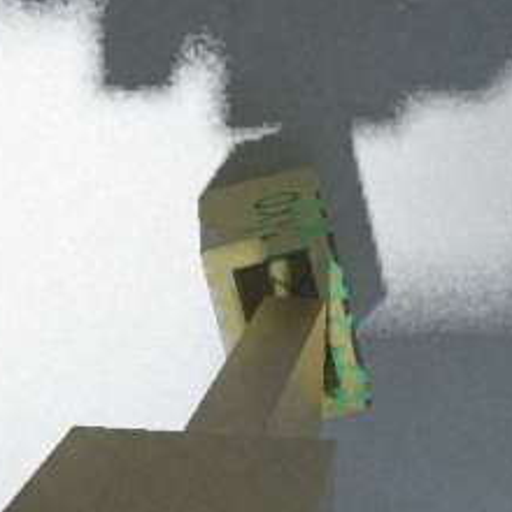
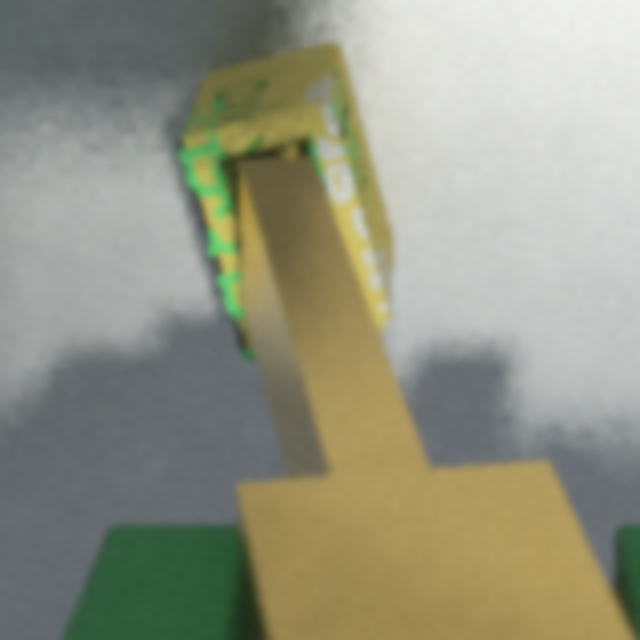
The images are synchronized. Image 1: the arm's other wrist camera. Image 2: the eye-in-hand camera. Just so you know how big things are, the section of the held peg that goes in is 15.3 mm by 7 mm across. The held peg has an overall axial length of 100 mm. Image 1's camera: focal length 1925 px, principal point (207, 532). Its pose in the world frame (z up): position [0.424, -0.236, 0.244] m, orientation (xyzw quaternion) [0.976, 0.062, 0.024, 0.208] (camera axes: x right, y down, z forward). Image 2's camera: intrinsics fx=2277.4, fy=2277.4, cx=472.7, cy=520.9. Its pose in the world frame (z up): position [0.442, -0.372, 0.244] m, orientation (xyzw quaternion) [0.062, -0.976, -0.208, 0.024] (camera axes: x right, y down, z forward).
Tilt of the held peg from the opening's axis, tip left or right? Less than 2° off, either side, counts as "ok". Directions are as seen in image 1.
right
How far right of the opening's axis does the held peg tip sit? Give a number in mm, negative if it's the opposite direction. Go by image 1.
+0.2
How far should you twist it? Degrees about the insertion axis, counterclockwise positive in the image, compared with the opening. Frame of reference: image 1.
+14
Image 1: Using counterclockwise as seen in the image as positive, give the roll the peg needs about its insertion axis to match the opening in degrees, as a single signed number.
14
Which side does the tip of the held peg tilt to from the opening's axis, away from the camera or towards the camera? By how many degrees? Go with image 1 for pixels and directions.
away, 7°
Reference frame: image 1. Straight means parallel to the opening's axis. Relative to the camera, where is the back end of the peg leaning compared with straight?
Toward the camera
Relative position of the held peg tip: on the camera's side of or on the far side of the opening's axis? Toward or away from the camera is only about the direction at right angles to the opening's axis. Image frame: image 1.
far side
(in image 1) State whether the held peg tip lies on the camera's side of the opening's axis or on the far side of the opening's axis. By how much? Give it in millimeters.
far side, 2.1 mm
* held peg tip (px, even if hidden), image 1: (294, 360)
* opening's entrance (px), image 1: (287, 331)
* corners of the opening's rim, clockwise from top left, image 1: (232, 271), (308, 252), (341, 389), (266, 407)
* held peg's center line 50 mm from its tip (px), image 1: (235, 485)
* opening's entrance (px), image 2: (286, 235)
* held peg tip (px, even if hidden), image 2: (276, 230)
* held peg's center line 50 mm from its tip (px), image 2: (352, 472)
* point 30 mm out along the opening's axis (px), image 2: (267, 337)
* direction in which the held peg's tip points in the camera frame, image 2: [-0.19, -0.48, 0.85]
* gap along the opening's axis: 4.8 mm
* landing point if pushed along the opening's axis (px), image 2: (279, 215)
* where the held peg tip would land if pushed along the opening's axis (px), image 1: (292, 347)
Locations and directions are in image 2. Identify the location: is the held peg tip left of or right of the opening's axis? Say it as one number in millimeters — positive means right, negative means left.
-1.0
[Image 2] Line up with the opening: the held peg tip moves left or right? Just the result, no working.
right
